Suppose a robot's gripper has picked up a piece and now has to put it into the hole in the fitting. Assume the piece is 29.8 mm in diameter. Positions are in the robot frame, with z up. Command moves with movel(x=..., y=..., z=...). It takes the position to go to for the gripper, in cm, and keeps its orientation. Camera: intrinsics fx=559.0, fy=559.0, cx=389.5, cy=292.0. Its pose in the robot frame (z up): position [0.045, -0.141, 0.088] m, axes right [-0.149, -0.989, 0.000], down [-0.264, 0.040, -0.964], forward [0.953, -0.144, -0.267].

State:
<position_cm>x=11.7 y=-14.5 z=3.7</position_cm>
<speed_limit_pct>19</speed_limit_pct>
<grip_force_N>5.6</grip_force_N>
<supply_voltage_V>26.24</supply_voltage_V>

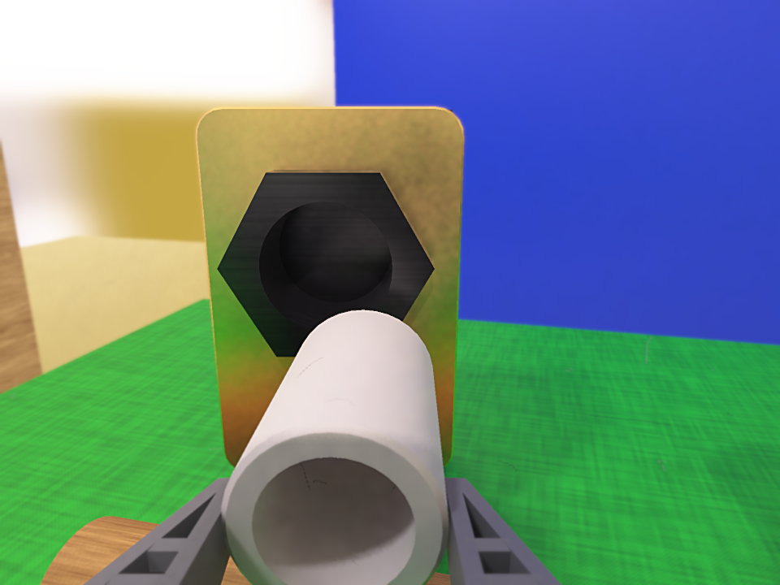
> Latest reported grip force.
5.6 N
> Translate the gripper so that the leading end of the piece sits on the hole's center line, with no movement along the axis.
movel(x=11.8, y=-13.6, z=5.8)
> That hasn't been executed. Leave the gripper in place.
movel(x=11.7, y=-14.5, z=3.7)
